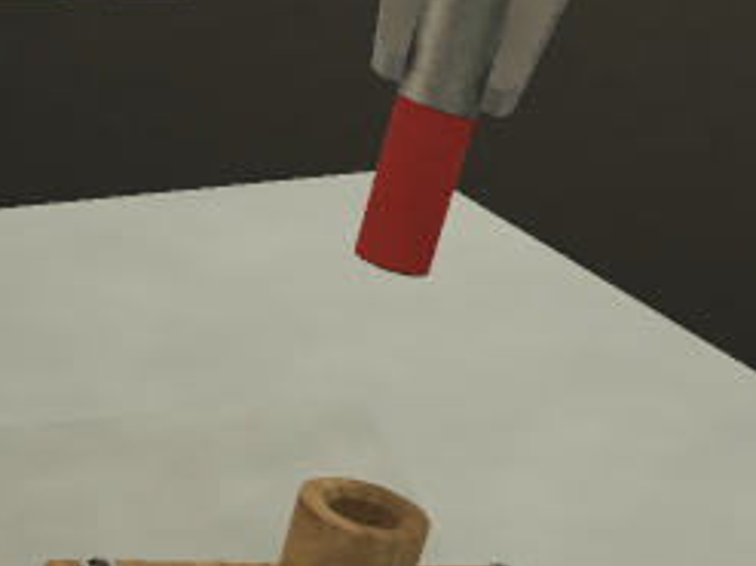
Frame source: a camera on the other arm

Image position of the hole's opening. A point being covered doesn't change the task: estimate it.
(365, 507)

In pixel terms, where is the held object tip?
(390, 264)

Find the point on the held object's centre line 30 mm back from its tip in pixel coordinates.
(455, 40)

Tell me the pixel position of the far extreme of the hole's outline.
(368, 494)

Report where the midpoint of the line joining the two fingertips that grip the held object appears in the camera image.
(443, 83)

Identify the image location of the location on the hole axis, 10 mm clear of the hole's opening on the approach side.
(384, 446)

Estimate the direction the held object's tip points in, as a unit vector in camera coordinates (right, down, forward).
[-0.32, 0.88, 0.36]

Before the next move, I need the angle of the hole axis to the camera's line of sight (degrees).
68 degrees

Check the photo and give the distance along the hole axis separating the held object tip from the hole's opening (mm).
36.2 mm

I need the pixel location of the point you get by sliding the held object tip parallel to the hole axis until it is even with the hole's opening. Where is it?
(322, 500)

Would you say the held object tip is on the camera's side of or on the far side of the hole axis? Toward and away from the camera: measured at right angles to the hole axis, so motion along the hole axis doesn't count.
Camera's side

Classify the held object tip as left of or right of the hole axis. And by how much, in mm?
Left, 6.3 mm

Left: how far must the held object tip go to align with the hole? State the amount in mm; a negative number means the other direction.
-6.3

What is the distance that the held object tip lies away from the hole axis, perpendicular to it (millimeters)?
6.7 mm
